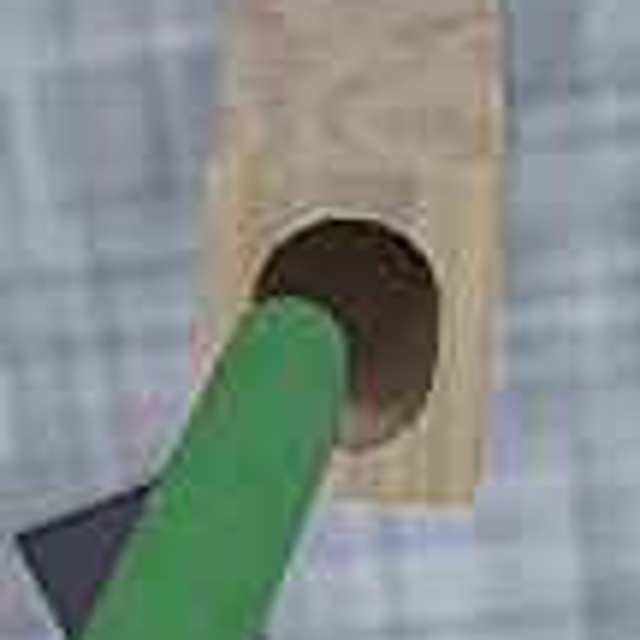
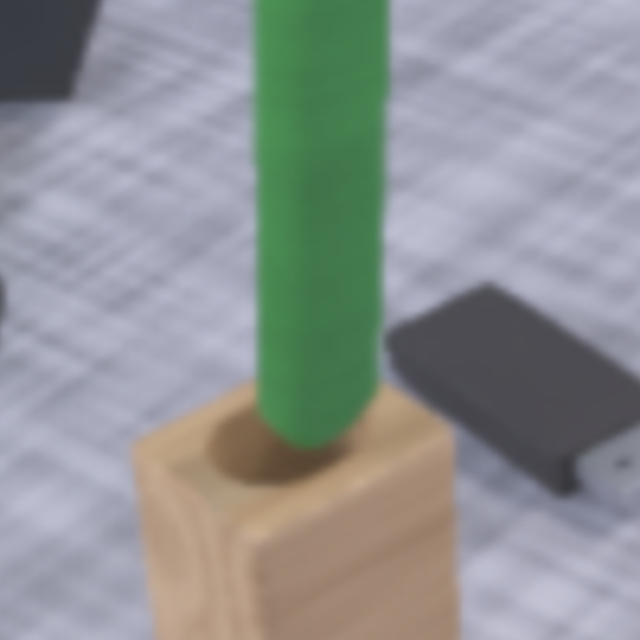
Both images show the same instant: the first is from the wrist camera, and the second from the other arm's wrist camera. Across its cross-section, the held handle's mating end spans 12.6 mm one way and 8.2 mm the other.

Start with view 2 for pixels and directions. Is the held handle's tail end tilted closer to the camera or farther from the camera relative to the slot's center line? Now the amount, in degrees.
closer, 7°
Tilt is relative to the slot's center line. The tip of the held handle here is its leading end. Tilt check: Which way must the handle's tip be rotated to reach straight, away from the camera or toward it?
The tip must be rotated 7° toward the camera.
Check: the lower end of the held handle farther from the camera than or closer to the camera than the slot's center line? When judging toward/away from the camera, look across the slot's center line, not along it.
closer
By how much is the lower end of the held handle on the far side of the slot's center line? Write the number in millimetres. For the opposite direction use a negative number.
-2.0
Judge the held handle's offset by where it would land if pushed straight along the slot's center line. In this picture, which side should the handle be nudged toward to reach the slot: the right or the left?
It should be nudged toward the left.
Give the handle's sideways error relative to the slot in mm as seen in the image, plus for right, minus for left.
+2.8 mm
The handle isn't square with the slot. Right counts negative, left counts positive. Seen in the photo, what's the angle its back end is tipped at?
-4°
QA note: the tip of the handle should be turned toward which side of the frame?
Right
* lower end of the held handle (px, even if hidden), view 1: (295, 364)
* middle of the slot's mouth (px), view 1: (343, 337)
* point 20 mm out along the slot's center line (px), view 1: (338, 453)
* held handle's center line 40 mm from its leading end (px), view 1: (190, 599)
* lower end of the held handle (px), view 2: (319, 424)
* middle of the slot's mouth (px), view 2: (291, 435)
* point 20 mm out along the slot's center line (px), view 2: (276, 263)
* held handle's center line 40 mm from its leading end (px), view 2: (321, 86)
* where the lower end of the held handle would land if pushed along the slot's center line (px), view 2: (320, 445)
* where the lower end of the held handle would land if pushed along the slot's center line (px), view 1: (296, 349)
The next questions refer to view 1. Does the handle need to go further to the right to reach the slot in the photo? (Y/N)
Y
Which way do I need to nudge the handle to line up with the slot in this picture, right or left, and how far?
Right, 3.3 mm
